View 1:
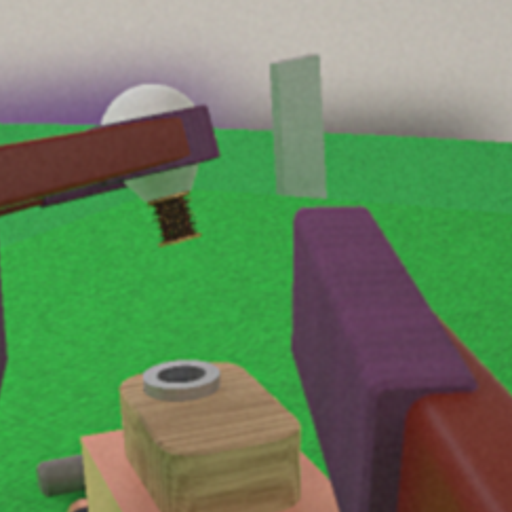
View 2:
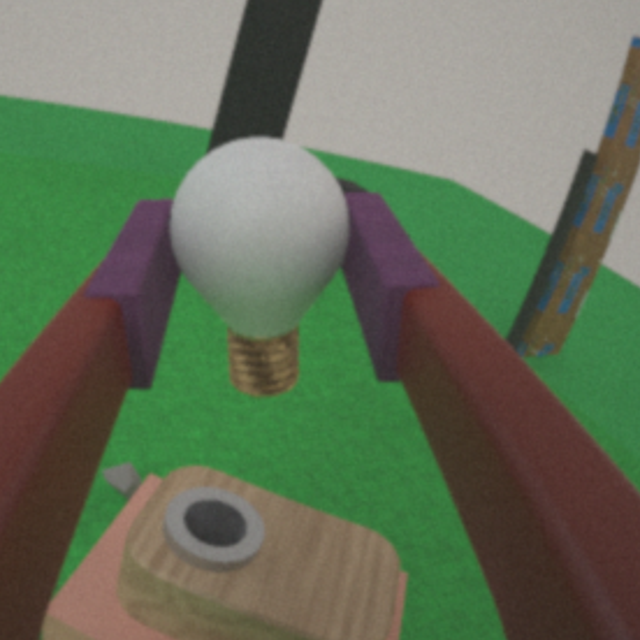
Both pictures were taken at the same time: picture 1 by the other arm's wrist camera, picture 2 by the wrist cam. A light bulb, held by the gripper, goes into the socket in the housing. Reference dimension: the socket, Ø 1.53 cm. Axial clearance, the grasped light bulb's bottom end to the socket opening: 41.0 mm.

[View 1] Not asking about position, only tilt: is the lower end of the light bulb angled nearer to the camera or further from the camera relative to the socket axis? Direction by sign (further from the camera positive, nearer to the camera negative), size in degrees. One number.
-13

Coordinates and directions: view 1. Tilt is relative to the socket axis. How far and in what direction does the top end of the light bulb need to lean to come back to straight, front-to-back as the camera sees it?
13° toward the camera

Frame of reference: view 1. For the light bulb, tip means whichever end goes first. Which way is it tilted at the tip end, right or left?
right

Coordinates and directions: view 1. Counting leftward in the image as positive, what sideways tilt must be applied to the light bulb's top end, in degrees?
-11°

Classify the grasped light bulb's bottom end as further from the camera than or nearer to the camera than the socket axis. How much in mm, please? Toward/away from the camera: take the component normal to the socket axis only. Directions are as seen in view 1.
1 mm further

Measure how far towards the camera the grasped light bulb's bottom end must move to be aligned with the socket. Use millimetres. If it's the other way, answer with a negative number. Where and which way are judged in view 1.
1
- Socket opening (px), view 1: (181, 374)
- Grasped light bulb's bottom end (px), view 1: (180, 241)
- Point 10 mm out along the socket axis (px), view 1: (179, 343)
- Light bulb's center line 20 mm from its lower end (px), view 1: (163, 176)
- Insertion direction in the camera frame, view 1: [0.08, 0.96, 0.28]
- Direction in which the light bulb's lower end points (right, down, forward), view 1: [0.26, 0.96, 0.04]
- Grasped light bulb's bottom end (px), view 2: (264, 378)
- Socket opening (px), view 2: (215, 522)
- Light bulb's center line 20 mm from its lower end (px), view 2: (261, 289)
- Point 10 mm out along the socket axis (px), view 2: (225, 494)
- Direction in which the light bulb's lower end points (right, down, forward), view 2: [0.04, 0.93, 0.37]
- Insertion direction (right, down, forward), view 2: [-0.26, 0.91, 0.33]
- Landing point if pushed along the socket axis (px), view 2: (217, 513)
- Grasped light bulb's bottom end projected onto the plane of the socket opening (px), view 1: (189, 371)
